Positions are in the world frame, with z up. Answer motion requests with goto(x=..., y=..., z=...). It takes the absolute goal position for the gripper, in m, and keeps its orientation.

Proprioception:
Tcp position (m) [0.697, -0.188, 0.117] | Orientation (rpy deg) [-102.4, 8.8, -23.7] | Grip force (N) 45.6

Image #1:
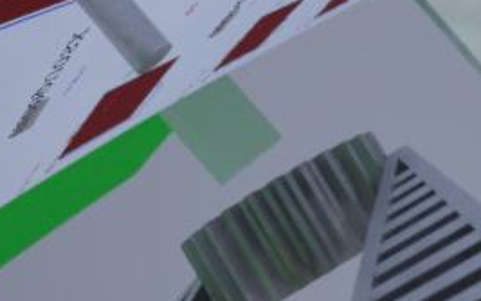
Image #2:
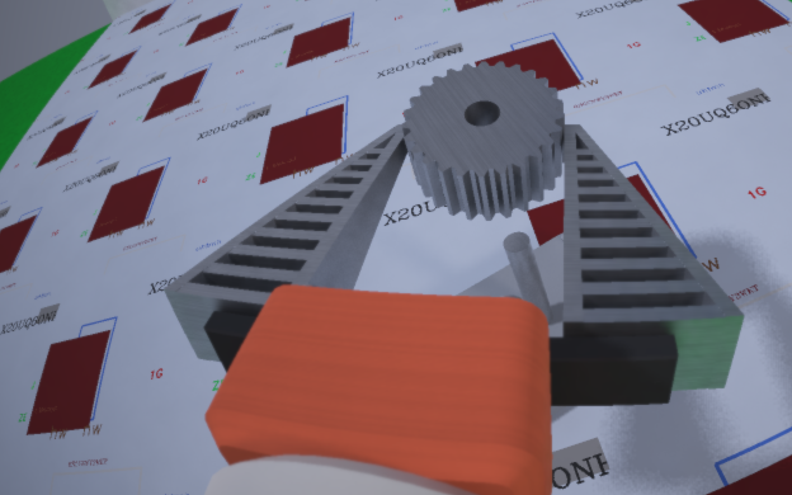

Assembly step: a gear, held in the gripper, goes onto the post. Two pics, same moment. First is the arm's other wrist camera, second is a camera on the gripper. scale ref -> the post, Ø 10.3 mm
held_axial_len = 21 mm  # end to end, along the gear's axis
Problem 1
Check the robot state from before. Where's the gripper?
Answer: [0.697, -0.188, 0.117]
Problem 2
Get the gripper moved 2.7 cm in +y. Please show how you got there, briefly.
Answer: Now at [0.697, -0.188, 0.117]
Move by [0.000, 0.027, 0.000]
x: 0.697 + 0.000 = 0.697
y: -0.188 + 0.027 = -0.161
z: 0.117 + 0.000 = 0.117
=> goto(x=0.697, y=-0.161, z=0.117)
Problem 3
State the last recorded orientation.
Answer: [-102.4, 8.8, -23.7]
